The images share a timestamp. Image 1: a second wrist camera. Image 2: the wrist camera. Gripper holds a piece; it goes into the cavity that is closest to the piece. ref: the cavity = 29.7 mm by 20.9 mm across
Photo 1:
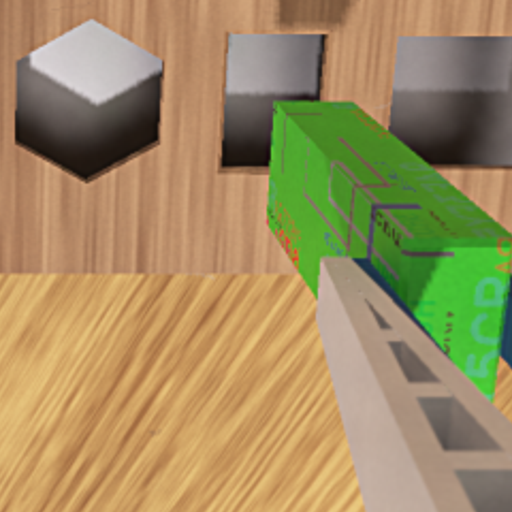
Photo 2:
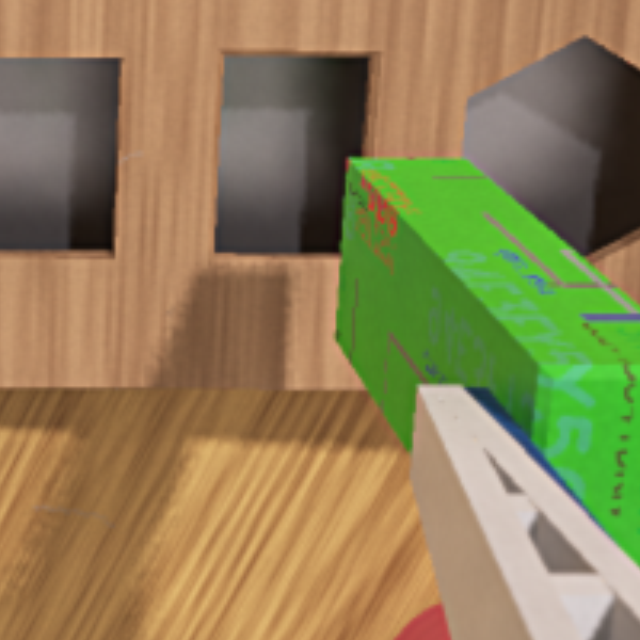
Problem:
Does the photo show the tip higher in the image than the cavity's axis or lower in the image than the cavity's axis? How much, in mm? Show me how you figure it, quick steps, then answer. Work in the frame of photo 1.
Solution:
Tip at [307, 161], cavity at [274, 103]
Gap along the axis ≈ 42.2 mm
Pushed straight in, it lands at [256, 103]
Its miss has a component of 0.0 px toward the bottom of the picture
Scale that way ≈ 4.58 px/mm
Offset = 0.0 / 4.58 = 0.0 mm
Answer: 0.0 mm

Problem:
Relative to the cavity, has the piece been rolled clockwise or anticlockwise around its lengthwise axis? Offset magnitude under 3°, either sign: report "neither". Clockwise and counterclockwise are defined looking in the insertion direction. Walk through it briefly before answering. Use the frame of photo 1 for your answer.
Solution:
Across its tip, its midline runs from [274, 161] to [340, 161]
Matched to the cavity, that would run from [274, 161] to [340, 161]
So it's rolled about 0°
Answer: neither

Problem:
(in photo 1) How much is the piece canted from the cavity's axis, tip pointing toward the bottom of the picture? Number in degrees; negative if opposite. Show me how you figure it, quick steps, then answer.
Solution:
Tip at [307, 161]
50 mm back along its center line: [399, 265]
If it were straight, that would be at [399, 265]
The difference has a component of 0.0 px toward the top of the picture
At about 6.71 px/mm, that's 0.0 / 6.71 = 0.0 mm
Its tail end leans asin(0.0 / 50) = 0° that way
Answer: 0

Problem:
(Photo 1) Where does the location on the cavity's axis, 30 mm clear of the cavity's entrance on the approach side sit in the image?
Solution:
[311, 142]

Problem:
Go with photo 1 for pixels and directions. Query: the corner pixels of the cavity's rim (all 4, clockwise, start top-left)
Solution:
[229, 34], [329, 34], [317, 170], [221, 170]

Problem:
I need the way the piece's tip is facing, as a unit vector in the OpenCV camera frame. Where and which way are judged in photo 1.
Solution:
[0.00, -0.29, 0.96]

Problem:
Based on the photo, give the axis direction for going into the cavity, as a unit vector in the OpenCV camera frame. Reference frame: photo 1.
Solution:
[0.00, -0.29, 0.96]

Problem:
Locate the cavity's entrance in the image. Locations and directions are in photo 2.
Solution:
[293, 160]

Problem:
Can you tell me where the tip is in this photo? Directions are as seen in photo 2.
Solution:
[396, 247]

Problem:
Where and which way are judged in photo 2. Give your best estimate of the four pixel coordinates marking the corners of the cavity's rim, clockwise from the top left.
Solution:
[225, 56], [374, 57], [359, 260], [214, 260]

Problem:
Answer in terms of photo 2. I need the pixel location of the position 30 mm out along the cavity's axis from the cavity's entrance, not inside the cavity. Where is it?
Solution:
[341, 219]

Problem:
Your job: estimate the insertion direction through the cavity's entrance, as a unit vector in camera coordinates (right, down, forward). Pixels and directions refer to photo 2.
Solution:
[0.00, -0.29, 0.96]

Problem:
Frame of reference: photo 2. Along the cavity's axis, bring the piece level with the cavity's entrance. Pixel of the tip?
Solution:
[320, 160]

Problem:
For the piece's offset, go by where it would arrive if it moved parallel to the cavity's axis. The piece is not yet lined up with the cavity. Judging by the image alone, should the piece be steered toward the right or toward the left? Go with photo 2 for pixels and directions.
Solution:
Toward the left

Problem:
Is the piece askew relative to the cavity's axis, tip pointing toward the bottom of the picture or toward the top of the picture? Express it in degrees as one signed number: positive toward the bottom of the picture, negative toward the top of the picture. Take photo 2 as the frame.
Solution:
0
